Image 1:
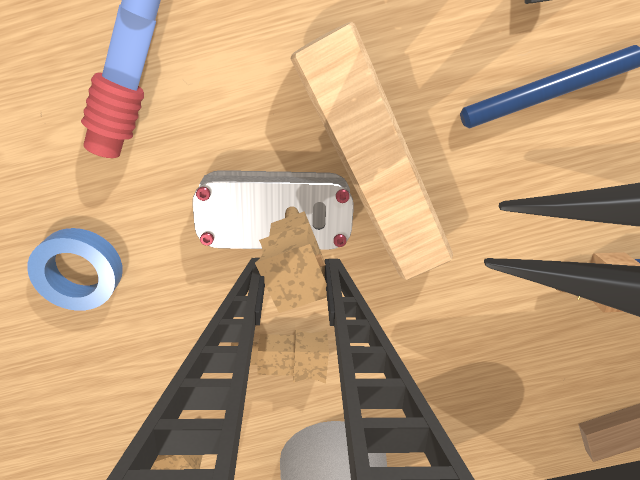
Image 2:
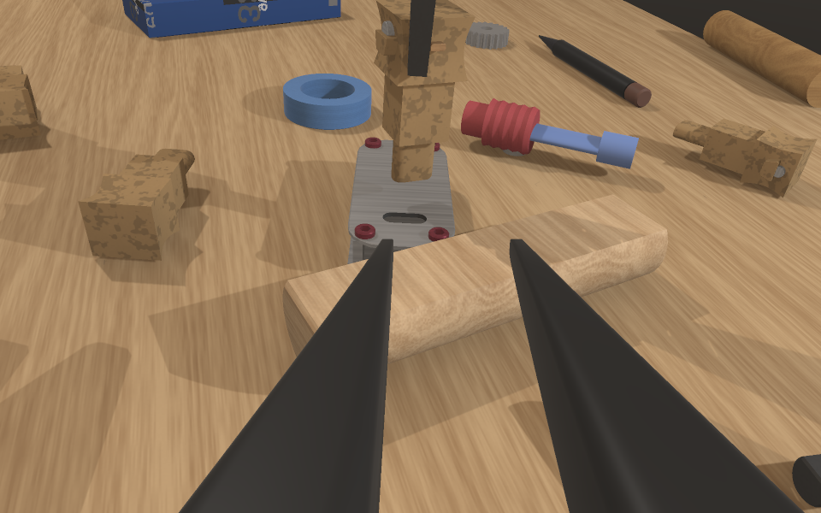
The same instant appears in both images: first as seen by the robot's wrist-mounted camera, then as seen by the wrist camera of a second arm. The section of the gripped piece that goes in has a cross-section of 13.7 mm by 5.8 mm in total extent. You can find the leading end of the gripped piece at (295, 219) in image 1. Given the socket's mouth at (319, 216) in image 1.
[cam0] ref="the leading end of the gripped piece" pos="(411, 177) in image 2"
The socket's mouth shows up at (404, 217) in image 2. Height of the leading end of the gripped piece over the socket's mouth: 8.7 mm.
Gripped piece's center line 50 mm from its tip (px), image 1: (294, 276)
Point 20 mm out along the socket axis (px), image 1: (321, 234)
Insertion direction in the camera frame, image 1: [-0.04, -0.44, 0.90]
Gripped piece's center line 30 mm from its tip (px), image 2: (418, 86)
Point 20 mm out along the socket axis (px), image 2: (408, 160)
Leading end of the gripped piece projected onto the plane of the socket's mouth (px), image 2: (409, 200)
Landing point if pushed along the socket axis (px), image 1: (295, 212)

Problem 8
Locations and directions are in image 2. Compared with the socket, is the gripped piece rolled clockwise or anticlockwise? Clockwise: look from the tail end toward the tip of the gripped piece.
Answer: Anticlockwise

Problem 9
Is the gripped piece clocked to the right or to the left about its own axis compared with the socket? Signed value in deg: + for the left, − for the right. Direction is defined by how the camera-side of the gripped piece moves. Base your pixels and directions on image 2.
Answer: -22

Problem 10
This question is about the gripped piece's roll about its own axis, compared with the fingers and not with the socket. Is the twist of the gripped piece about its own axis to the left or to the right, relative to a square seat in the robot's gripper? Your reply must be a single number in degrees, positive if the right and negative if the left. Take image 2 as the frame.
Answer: 22

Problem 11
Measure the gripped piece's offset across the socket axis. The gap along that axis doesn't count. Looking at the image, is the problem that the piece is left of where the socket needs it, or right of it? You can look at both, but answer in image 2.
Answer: It's right of it.

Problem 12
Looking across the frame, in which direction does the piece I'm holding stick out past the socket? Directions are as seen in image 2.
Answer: To the right.

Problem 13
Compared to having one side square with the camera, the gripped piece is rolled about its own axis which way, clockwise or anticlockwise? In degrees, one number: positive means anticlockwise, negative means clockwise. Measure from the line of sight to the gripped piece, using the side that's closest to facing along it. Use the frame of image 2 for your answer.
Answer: 24

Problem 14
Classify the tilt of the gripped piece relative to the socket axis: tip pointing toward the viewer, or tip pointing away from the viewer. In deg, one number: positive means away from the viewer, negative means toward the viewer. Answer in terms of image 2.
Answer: 0

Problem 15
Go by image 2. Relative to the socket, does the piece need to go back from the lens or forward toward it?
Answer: Forward toward the lens, 11 mm.

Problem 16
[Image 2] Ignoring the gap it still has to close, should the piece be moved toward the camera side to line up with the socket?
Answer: Yes

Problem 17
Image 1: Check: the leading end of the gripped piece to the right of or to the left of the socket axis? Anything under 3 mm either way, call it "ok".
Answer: Left

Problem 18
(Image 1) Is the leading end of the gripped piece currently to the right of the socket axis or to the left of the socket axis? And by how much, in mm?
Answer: Left, 11 mm
